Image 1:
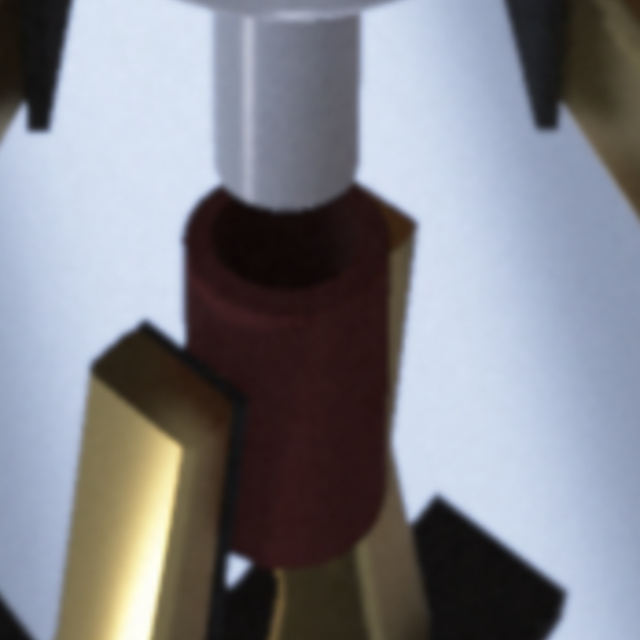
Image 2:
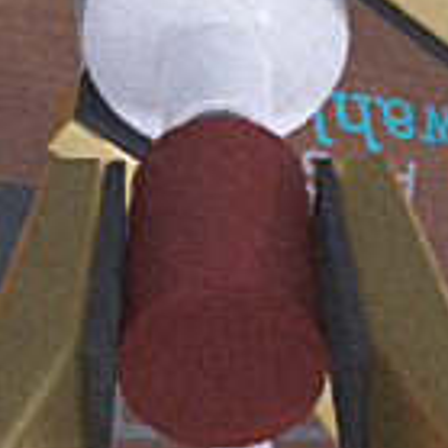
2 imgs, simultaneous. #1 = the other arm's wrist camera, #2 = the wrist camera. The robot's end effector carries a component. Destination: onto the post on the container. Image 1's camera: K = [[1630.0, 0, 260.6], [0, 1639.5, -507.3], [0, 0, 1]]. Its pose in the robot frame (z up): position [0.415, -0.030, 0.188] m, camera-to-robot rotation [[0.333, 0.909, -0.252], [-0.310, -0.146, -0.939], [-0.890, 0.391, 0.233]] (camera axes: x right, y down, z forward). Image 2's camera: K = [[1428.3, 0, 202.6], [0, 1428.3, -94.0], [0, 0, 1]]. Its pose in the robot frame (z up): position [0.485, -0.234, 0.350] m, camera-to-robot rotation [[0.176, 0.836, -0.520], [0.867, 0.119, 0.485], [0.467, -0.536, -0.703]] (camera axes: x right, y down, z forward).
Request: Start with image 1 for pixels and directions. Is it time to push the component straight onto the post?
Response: Yes. It's lined up and straight, so slide it straight on.
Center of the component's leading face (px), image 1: x=286, y=233
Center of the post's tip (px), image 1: x=286, y=160
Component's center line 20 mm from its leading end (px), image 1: x=286, y=434
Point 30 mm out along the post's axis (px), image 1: x=286, y=464
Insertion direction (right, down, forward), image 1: [0.00, -0.96, -0.27]
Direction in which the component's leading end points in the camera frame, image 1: [-0.01, -0.96, -0.27]
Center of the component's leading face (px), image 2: x=219, y=190
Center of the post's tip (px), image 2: x=218, y=150
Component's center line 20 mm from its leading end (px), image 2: x=221, y=329
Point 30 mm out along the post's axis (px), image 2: x=223, y=354
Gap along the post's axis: 7.0 mm
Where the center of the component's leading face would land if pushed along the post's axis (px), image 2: x=218, y=150
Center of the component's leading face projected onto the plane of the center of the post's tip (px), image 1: x=286, y=160
